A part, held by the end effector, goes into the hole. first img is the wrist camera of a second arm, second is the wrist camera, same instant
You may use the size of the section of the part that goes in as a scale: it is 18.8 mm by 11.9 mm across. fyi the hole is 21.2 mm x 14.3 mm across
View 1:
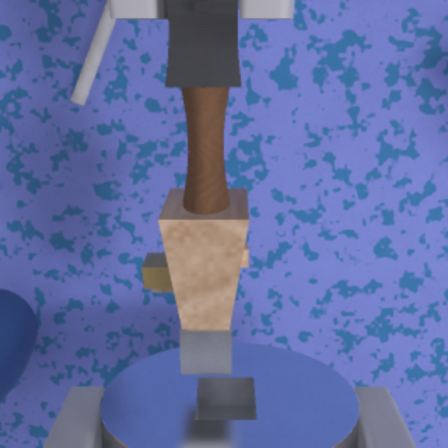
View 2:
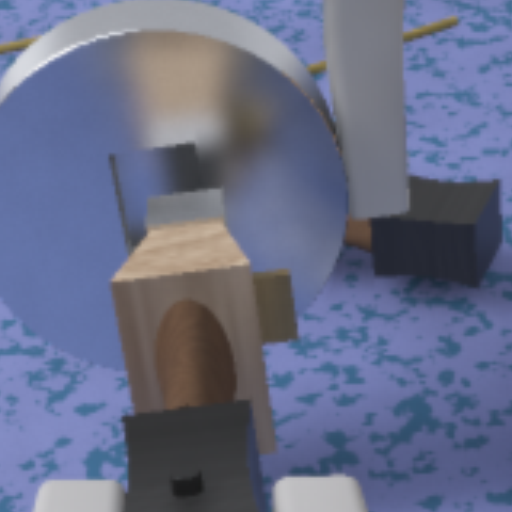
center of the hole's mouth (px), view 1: (226, 397)
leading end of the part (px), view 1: (207, 357)
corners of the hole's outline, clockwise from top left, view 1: (198, 376), (253, 376), (257, 420), (195, 420)
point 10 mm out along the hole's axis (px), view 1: (226, 360)
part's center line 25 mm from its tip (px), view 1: (206, 260)
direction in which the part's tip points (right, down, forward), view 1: [0.00, 0.96, 0.29]
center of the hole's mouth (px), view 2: (162, 206)
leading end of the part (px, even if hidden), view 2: (192, 243)
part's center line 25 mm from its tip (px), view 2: (194, 319)
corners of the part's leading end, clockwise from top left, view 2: (149, 197), (220, 188), (235, 287), (166, 296)
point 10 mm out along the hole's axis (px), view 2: (161, 233)
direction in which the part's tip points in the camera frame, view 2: [-0.01, -0.41, 0.91]
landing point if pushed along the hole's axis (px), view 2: (192, 218)
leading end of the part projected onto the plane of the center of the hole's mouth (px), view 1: (207, 391)
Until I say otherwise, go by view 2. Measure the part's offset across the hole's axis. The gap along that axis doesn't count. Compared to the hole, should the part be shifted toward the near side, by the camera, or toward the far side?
Toward the near side, 2 mm.
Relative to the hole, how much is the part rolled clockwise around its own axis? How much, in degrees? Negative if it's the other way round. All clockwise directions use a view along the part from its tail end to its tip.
+0.8
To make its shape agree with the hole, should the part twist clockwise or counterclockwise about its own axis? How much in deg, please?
0.8° counterclockwise
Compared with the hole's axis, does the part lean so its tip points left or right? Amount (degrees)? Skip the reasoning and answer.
0.0°
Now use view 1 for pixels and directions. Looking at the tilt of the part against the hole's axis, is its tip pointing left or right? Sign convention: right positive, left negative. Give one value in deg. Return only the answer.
0.0
